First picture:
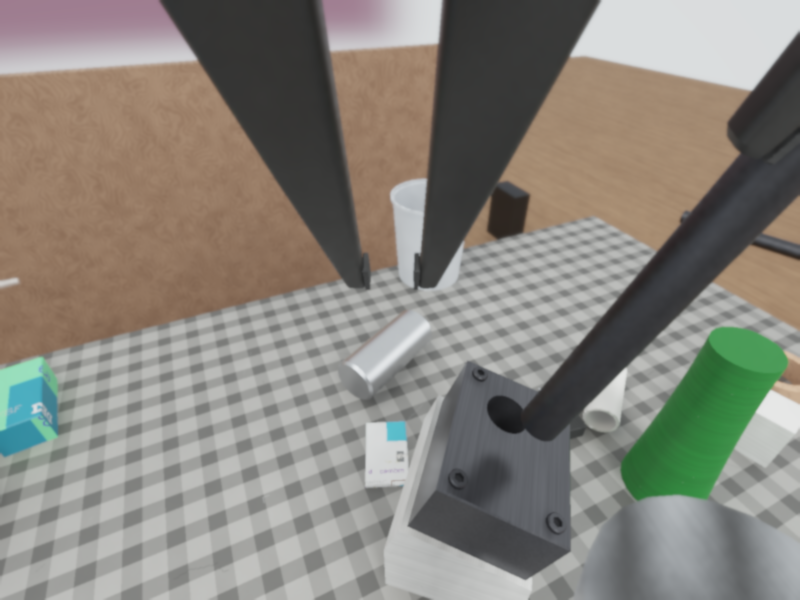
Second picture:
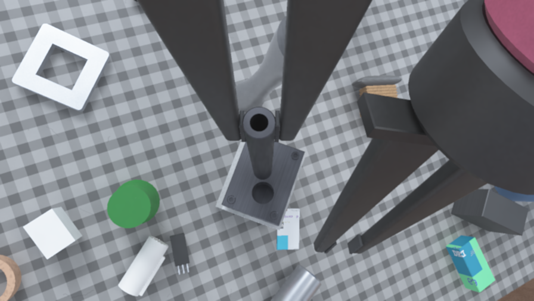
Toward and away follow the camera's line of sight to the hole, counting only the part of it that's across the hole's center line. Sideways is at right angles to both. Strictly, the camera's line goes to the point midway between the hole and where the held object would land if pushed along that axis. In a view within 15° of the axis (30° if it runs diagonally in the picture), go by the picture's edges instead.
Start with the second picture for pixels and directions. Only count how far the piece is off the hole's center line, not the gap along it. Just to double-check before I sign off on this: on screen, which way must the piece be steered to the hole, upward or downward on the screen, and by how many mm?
Downward, 13.2 mm
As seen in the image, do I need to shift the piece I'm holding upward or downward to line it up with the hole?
downward
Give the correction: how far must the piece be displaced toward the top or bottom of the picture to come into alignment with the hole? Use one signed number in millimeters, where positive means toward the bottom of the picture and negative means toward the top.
+13.2 mm
